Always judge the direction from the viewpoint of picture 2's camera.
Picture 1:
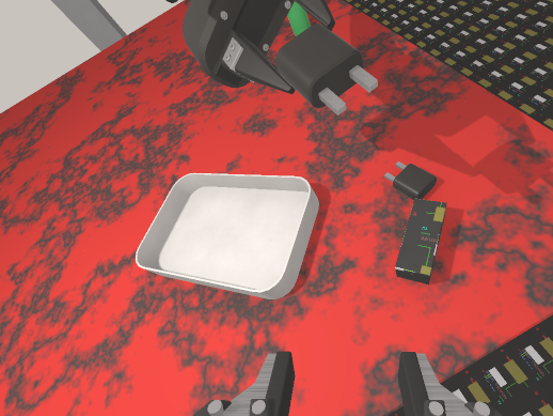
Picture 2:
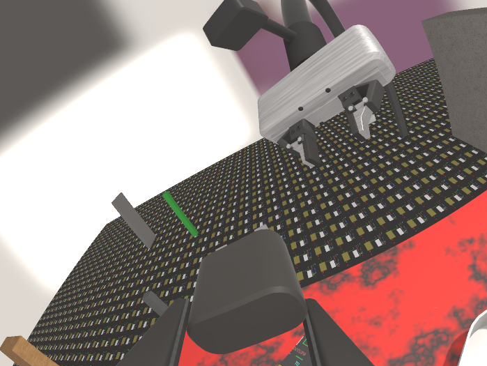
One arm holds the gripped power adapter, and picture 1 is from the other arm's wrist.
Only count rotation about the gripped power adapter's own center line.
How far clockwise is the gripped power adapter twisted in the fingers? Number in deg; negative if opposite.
-29
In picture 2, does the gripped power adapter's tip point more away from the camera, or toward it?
away
